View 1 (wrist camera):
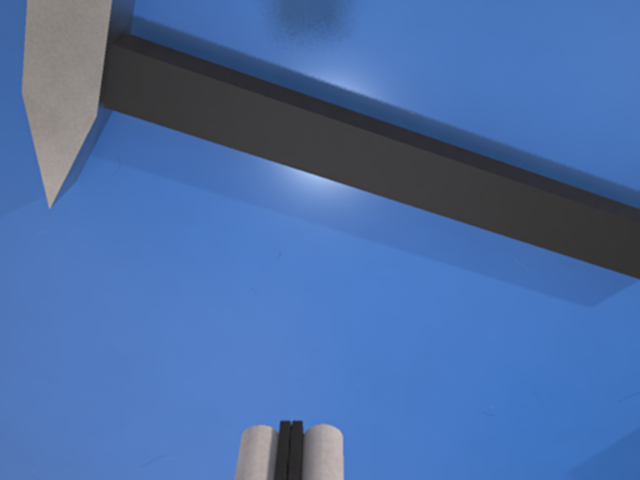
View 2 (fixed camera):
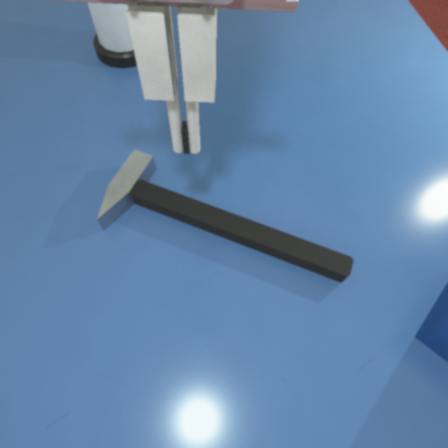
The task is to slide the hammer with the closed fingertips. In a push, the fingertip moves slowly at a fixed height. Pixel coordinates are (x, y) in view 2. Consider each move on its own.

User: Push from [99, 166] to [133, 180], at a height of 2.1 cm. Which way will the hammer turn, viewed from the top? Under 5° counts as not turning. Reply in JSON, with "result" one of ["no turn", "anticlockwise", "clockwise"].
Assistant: {"result": "no turn"}

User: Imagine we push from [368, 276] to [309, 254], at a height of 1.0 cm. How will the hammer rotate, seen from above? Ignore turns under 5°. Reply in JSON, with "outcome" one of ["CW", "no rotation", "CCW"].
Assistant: {"outcome": "no rotation"}

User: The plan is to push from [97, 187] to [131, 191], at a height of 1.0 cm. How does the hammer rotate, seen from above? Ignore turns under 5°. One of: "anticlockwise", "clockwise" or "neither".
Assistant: neither
